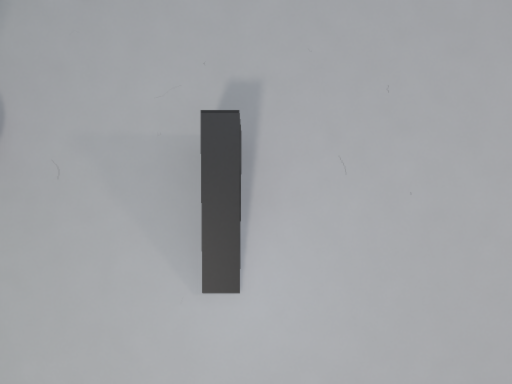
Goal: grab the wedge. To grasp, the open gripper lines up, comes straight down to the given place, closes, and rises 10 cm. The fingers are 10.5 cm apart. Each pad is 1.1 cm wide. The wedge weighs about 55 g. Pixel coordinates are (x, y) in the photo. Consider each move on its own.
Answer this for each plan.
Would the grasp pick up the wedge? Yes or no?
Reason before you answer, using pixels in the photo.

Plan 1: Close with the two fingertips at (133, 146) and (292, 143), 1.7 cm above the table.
Way in: clear.
The fingers overlap it by 2.4 cm from their tips.
Width at the pads: 2.3 cm
Once gripped, the pads press on it head-on.
Weight: about 55 g
Center of mass: (221, 182), 2.6 cm horizontally from the middle of where it's gripped
The pads can hold that.
Answer: Yes

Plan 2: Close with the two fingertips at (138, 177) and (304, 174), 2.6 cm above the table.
Way in: clear.
The fingers overlap it by 0.6 cm from their tips.
Width at the pads: 2.3 cm
Once gripped, the pads press on it head-on.
Weight: about 55 g
Center of mass: (221, 182), 0.1 cm horizontally from the middle of where it's gripped
The pads can hold that.
Answer: Yes

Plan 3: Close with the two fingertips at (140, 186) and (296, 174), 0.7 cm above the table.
Way in: clear.
The fingers overlap it by 2.7 cm from their tips.
Width at the pads: 2.4 cm
Once gripped, the pads press on it head-on.
Weight: about 55 g
Center of mass: (221, 182), 0.4 cm horizontally from the middle of where it's gripped
The pads can hold that.
Answer: Yes

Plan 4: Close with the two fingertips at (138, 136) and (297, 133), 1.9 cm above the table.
Way in: clear.
The fingers overlap it by 2.4 cm from their tips.
Width at the pads: 2.3 cm
Once gripped, the pads press on it head-on.
Weight: about 55 g
Center of mass: (221, 182), 3.2 cm horizontally from the middle of where it's gripped
The pads can hold that.
Answer: Yes

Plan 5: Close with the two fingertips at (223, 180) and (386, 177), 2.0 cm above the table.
Way in: a finger hits the wedge at (217, 167).
Answer: No
